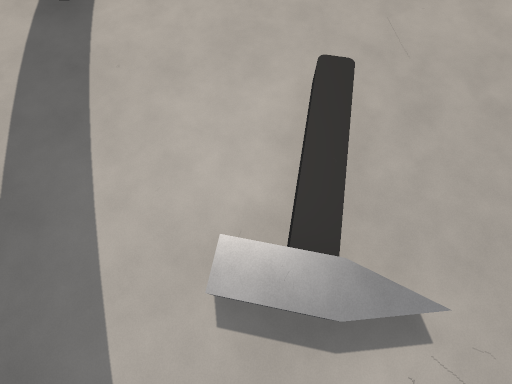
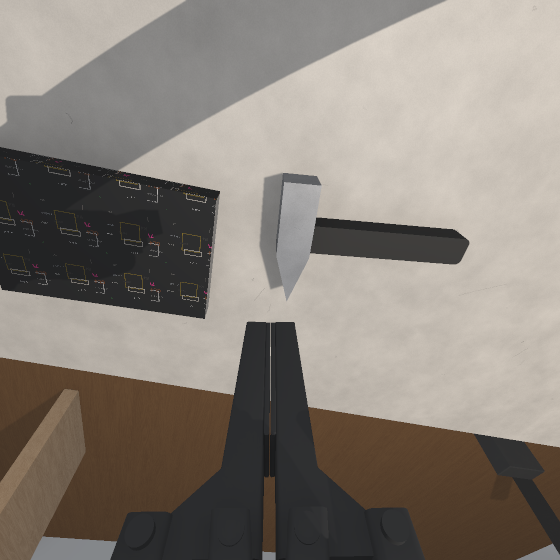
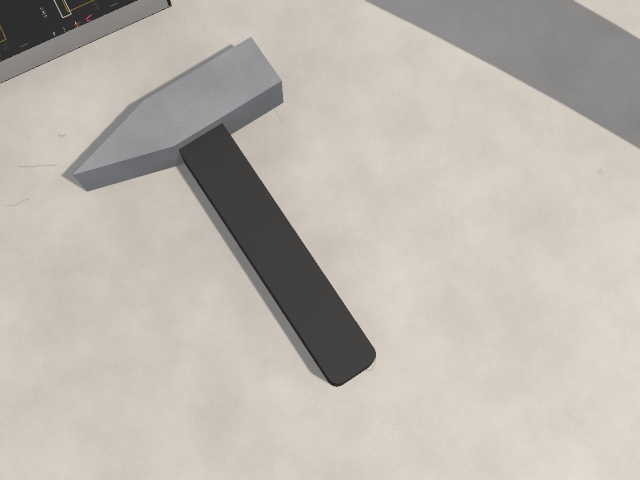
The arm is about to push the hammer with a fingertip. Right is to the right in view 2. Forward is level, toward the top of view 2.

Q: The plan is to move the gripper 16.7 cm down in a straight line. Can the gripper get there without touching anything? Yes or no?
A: Yes
